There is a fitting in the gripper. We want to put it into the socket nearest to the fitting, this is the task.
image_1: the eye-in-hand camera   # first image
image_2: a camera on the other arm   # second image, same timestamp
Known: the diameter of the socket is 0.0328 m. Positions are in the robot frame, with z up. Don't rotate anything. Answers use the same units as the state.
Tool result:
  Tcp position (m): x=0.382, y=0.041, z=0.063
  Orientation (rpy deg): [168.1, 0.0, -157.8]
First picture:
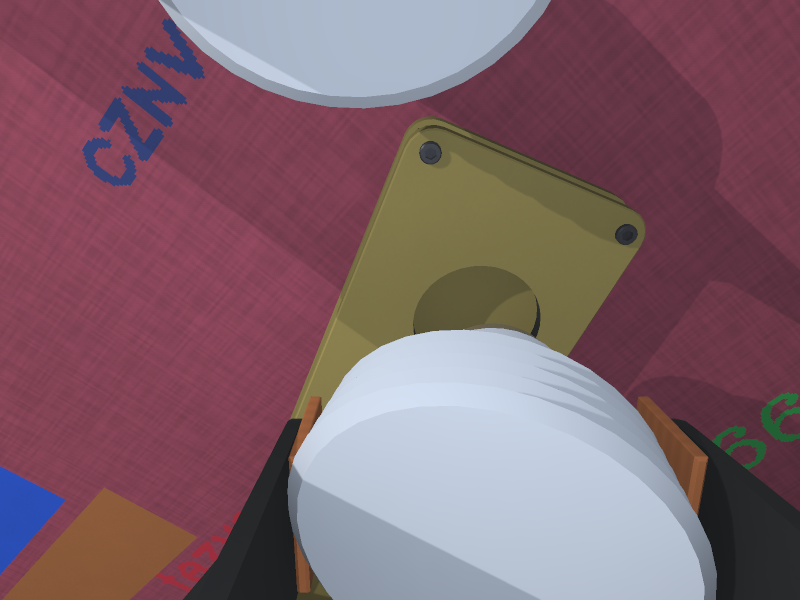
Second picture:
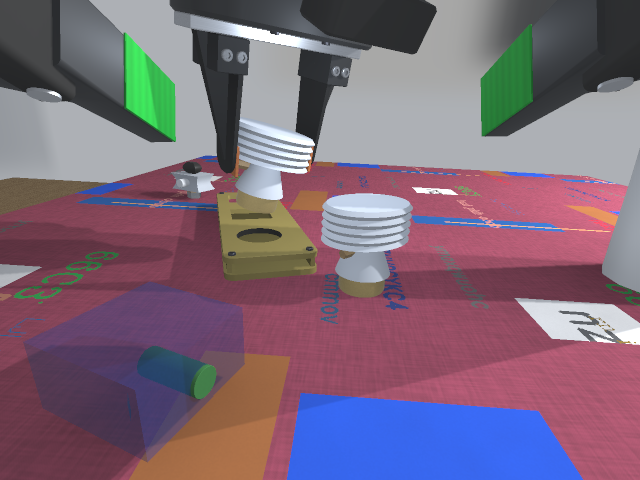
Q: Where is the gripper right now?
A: x=0.382, y=0.041, z=0.063
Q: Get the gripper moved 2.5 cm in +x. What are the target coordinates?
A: x=0.407, y=0.041, z=0.063
